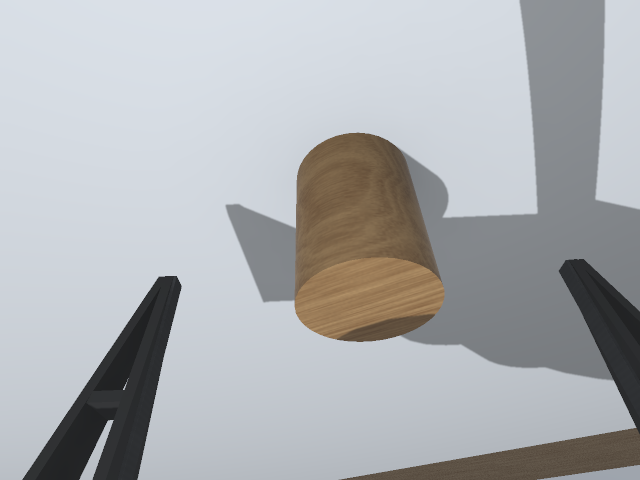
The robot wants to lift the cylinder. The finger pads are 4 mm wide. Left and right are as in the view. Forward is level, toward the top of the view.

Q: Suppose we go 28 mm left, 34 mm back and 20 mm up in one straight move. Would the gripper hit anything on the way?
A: No
